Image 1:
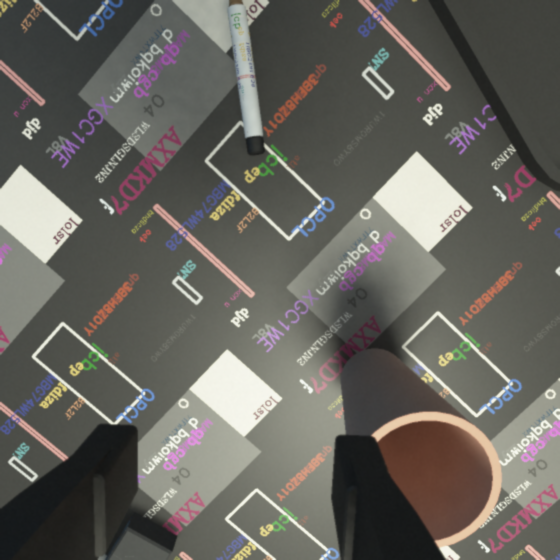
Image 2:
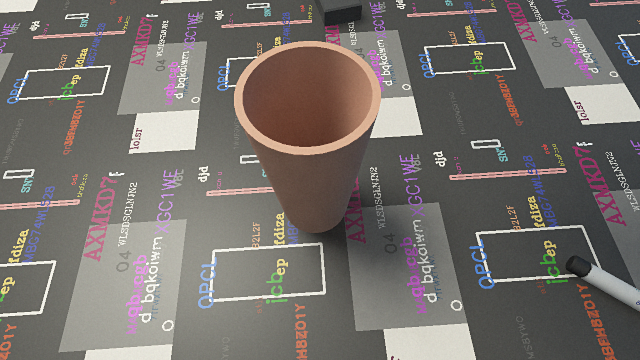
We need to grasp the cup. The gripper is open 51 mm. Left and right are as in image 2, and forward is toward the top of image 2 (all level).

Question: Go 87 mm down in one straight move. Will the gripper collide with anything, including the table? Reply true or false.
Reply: false
